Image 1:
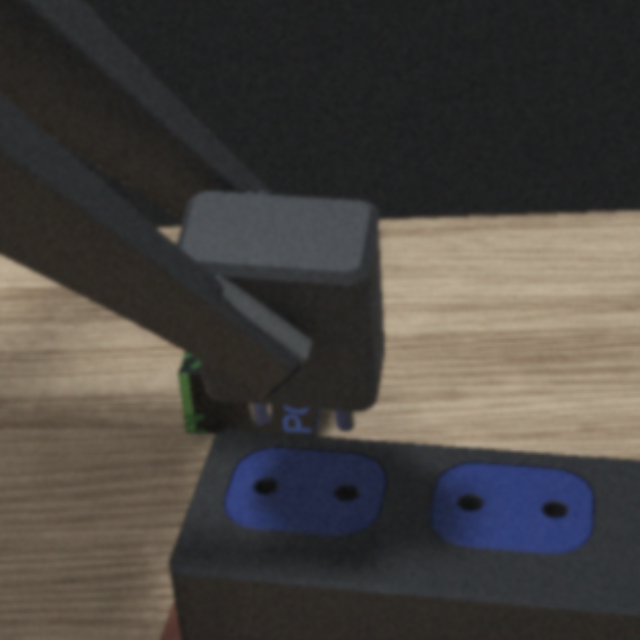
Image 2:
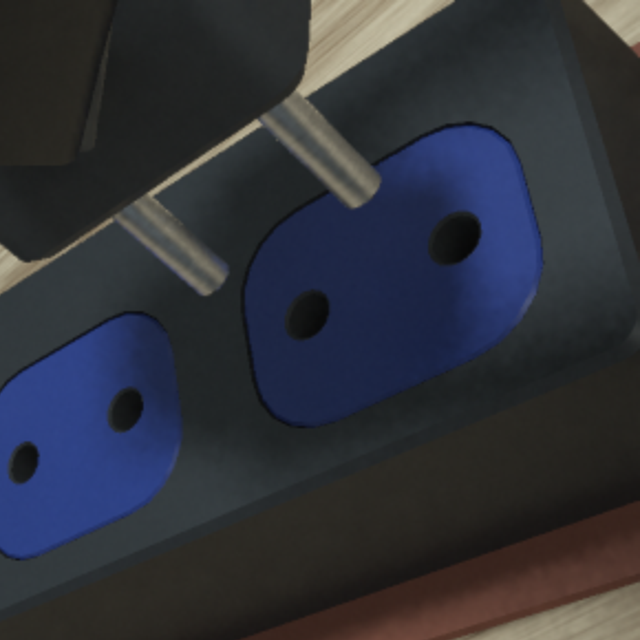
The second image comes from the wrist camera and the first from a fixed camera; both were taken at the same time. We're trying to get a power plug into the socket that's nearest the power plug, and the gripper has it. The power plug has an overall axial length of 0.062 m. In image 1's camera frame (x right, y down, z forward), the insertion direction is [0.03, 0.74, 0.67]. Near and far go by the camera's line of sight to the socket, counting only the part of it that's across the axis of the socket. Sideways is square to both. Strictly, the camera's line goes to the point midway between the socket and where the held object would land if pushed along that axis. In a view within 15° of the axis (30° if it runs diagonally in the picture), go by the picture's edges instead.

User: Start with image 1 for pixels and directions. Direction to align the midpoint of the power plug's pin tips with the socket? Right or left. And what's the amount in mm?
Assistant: 0.5 mm left
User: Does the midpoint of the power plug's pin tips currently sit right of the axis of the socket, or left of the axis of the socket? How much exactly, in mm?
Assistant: 0.5 mm right
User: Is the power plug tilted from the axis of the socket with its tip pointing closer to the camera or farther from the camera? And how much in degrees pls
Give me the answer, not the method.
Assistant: 18° farther
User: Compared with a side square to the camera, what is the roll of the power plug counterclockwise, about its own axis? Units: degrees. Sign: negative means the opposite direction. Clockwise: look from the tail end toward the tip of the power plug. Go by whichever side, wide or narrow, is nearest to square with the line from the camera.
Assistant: -16
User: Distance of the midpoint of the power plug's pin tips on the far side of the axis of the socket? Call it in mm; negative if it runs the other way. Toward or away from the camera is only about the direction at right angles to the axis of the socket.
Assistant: 2.4
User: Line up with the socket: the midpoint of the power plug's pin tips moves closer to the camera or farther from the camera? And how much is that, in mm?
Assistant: 2.4 mm closer
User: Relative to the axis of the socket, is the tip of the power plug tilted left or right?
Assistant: Right
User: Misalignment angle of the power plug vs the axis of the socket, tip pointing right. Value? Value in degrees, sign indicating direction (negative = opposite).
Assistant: 3
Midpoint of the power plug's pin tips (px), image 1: (303, 421)
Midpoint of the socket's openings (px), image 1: (306, 489)
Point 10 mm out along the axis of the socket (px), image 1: (303, 455)
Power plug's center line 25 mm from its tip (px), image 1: (293, 353)
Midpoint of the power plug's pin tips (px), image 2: (287, 239)
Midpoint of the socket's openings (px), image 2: (377, 278)
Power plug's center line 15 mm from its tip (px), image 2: (192, 150)
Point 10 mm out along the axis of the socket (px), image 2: (326, 246)
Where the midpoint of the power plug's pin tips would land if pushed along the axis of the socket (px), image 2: (381, 296)
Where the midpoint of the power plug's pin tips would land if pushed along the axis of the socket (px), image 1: (307, 482)
